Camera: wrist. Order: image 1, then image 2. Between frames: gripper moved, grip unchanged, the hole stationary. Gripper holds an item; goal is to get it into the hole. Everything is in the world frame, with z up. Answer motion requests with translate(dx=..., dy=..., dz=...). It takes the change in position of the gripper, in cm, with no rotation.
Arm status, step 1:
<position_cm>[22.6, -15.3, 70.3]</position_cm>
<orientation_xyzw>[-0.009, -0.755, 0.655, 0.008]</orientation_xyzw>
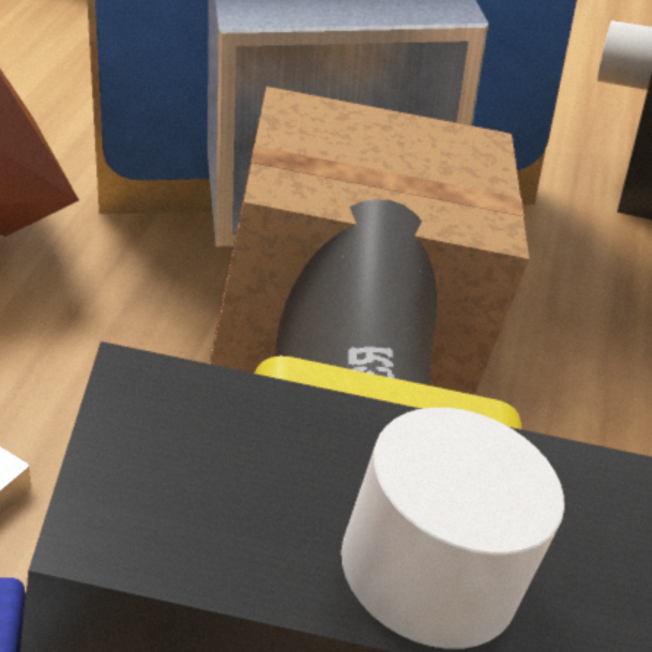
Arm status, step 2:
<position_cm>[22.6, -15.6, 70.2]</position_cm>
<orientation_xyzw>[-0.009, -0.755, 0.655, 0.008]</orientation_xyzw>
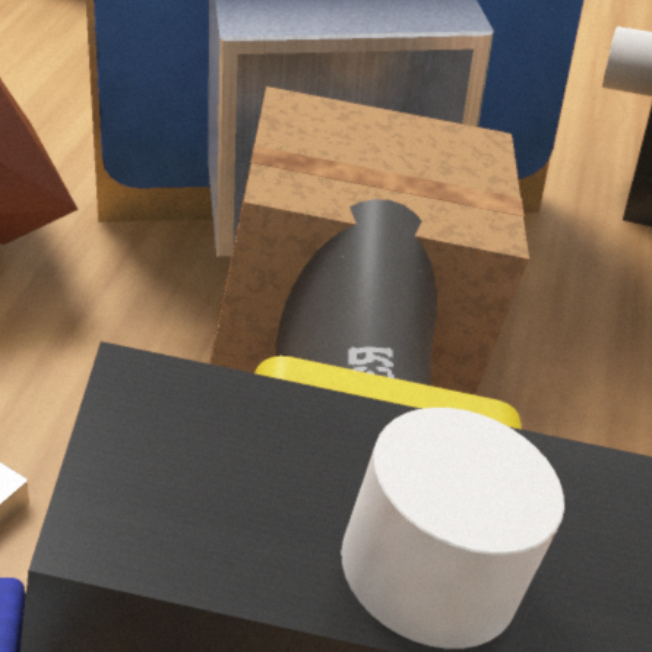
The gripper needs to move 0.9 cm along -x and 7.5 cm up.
translate(dx=-0.9, dy=0.0, dz=7.5)
